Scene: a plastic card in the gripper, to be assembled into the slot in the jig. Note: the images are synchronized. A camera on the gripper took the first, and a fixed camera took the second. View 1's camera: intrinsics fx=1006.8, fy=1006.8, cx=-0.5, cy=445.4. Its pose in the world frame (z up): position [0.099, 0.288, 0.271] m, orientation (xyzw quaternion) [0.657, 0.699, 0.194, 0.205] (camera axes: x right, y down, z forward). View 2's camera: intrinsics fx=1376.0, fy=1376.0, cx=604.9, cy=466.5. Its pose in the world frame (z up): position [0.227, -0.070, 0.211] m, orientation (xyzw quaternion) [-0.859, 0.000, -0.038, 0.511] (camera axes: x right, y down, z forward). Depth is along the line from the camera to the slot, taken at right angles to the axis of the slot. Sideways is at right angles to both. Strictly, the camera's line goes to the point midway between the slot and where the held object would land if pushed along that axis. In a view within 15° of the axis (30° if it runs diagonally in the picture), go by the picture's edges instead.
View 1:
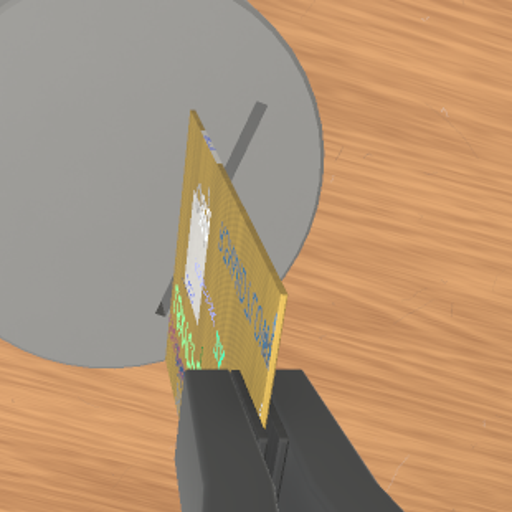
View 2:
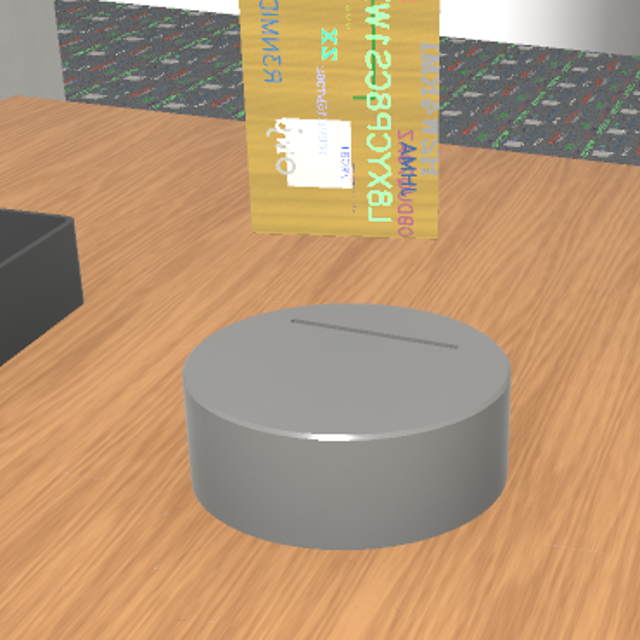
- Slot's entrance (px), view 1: (208, 215)
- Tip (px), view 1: (178, 242)
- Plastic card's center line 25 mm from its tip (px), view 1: (194, 292)
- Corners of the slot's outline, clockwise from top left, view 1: (256, 100), (268, 105), (165, 317), (155, 313)
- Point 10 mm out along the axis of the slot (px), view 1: (214, 230)
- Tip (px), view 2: (345, 236)
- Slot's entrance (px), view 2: (374, 333)
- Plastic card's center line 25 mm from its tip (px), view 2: (343, 152)
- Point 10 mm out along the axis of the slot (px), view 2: (373, 304)
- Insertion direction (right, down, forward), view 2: [-0.07, 0.88, 0.48]
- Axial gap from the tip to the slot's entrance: 36.2 mm
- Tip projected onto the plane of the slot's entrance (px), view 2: (348, 348)
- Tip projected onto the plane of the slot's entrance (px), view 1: (160, 186)
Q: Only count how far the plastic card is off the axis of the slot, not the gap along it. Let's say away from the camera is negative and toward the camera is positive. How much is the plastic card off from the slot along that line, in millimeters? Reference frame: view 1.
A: +11.4 mm
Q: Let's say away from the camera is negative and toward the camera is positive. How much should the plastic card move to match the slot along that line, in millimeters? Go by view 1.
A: -11.4 mm
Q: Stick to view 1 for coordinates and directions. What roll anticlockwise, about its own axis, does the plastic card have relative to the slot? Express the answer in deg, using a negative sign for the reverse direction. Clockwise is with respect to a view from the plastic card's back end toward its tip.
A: 19
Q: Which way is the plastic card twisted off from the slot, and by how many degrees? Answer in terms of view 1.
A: Counterclockwise, 19°
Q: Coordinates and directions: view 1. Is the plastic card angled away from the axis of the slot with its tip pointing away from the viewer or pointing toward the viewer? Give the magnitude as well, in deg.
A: 0°
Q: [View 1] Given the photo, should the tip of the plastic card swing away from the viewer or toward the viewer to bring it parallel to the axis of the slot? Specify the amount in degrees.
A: 0°
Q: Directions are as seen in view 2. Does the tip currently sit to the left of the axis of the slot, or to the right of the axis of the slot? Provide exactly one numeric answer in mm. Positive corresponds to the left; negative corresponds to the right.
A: 7.9
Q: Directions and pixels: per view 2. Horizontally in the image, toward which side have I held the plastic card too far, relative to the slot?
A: The left.
